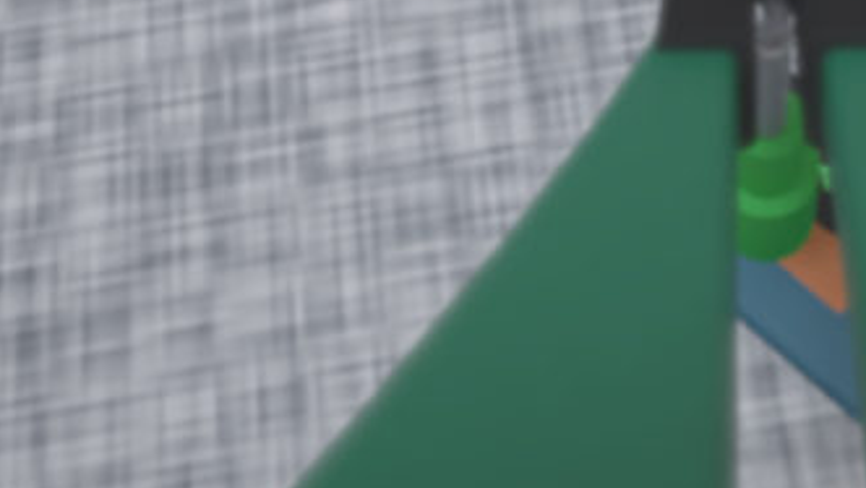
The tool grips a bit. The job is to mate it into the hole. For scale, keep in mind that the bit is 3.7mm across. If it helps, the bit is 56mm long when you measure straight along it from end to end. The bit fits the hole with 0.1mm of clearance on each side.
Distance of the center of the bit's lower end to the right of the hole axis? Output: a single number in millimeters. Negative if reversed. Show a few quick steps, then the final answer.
Bottom at (767, 122), hole at (767, 121)
Gap along the axis ≈ 1.1 mm
Pushed straight in, it lands at (767, 125)
Its miss has a component of 0.2 px to the right
Scale that way ≈ 9.62 px/mm
Offset = 0.2 / 9.62 = 0.0 mm
Answer: 0.0
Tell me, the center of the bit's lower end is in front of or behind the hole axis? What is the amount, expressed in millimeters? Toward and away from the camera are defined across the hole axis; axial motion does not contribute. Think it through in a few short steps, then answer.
Bottom at (767, 122), hole at (767, 121)
Gap along the axis ≈ 1.1 mm
Pushed straight in, it lands at (767, 125)
Its miss has a component of 4.8 px toward the viewer
Scale that way ≈ 9.24 px/mm
Offset = 4.8 / 9.24 = 0.5 mm
Answer: in front, 0.5 mm
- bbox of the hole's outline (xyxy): [748, 102, 786, 139]
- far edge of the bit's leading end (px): (768, 104)
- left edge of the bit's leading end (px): (749, 121)
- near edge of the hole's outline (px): (767, 139)
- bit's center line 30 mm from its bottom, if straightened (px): (769, 9)
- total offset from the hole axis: 0.5 mm
